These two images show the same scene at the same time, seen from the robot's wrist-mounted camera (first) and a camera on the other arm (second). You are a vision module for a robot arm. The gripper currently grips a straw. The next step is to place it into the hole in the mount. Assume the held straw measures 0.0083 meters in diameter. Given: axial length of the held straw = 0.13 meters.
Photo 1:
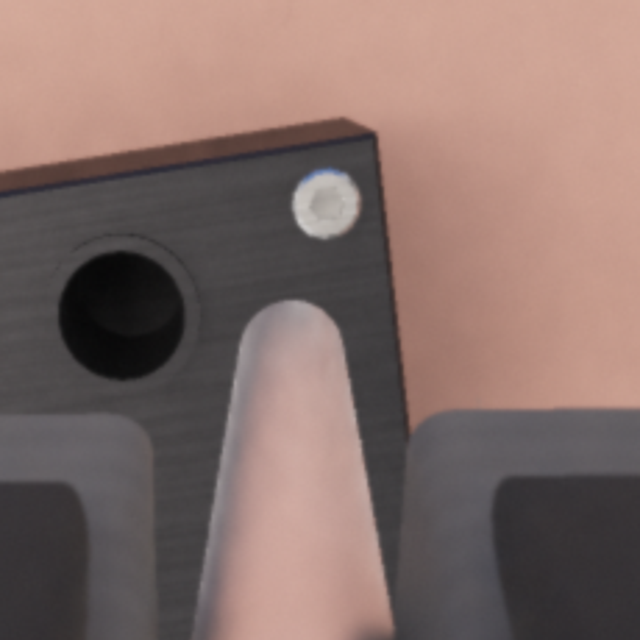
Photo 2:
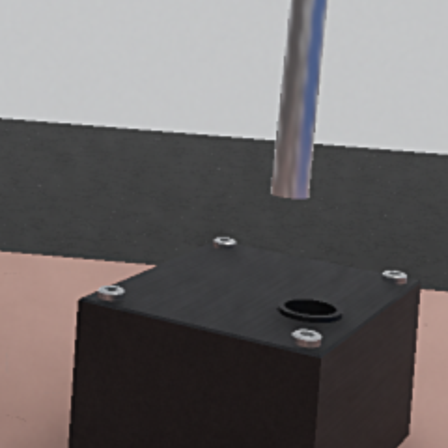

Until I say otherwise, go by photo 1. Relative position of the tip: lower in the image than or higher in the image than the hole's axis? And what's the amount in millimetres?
Higher, 0.8 mm
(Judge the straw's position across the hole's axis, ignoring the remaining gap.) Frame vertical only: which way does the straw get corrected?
Toward the bottom
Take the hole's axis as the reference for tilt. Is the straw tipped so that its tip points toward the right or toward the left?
Its tip points toward the right.
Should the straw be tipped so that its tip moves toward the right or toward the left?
Its tip should move toward the left.
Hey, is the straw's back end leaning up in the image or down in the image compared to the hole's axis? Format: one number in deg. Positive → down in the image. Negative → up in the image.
0
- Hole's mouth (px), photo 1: (121, 316)
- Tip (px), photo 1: (291, 353)
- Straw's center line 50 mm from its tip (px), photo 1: (292, 492)
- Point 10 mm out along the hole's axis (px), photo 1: (117, 331)
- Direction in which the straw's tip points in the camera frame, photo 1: [0.05, -0.35, 0.93]
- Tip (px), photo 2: (289, 195)
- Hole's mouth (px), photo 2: (310, 307)
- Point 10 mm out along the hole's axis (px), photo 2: (313, 264)
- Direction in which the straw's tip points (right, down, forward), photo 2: [-0.10, 1.00, 0.00]
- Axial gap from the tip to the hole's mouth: 28.0 mm
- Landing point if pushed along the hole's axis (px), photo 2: (280, 321)
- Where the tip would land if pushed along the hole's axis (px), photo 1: (276, 307)
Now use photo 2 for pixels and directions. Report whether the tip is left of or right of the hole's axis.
Left
